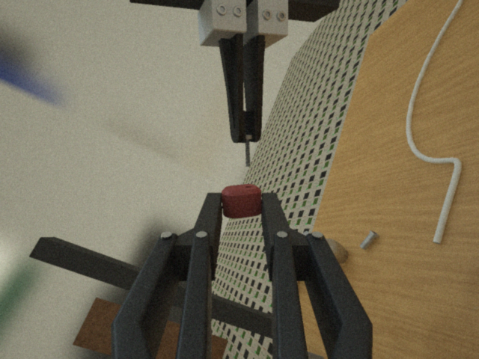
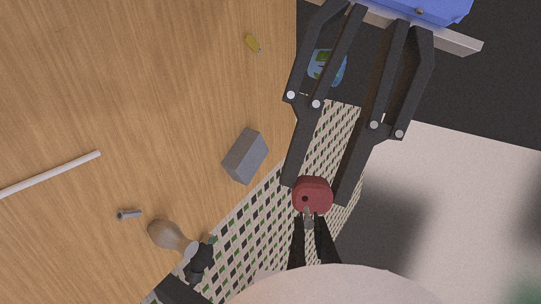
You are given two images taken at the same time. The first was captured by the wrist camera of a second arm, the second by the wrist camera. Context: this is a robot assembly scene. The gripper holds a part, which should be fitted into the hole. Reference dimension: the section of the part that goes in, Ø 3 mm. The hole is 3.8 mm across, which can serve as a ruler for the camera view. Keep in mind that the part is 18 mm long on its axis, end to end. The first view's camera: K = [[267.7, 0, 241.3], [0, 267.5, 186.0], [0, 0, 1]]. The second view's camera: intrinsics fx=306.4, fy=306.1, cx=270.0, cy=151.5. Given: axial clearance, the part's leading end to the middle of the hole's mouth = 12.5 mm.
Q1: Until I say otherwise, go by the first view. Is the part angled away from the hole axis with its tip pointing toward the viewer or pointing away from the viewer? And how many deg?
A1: 0.0 deg
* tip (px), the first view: [248, 166]
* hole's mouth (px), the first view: [248, 186]
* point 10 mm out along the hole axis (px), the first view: [248, 170]
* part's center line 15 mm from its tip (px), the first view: [247, 141]
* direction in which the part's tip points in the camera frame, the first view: [0.04, 0.97, 0.24]
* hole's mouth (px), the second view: [304, 198]
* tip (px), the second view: [306, 208]
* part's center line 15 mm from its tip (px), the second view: [308, 221]
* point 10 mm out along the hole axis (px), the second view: [306, 206]
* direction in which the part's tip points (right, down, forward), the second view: [0.04, -0.26, 0.96]
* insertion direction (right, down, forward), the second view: [0.04, -0.26, 0.96]
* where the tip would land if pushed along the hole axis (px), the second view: [304, 198]
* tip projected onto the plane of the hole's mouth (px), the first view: [248, 186]
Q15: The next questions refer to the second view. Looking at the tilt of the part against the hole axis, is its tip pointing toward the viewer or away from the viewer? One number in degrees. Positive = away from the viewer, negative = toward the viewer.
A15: 0.1
